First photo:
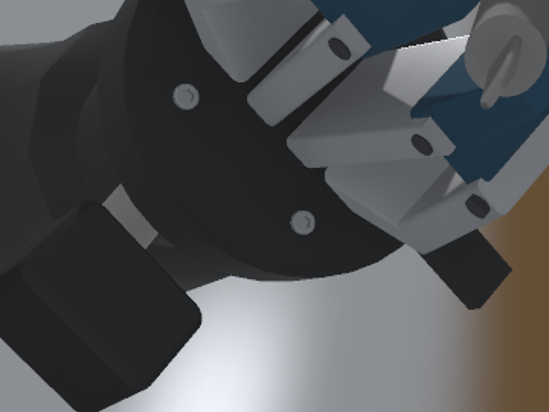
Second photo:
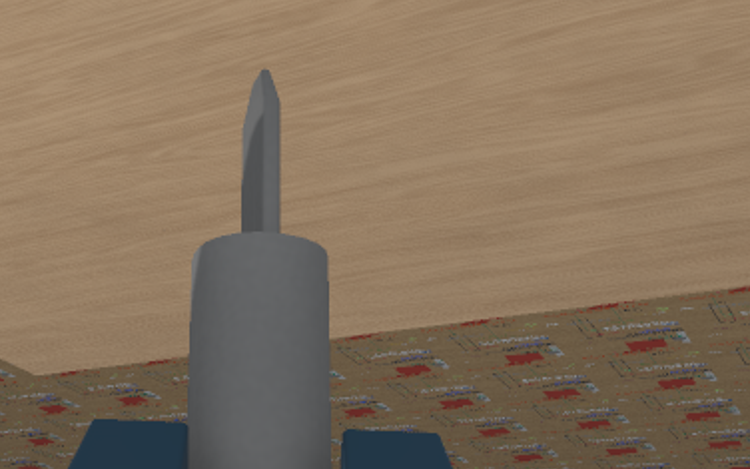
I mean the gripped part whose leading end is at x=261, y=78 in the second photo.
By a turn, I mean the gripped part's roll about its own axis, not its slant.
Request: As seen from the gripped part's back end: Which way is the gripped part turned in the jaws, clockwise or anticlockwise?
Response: clockwise
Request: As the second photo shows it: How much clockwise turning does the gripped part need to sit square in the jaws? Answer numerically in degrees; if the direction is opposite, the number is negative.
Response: -17
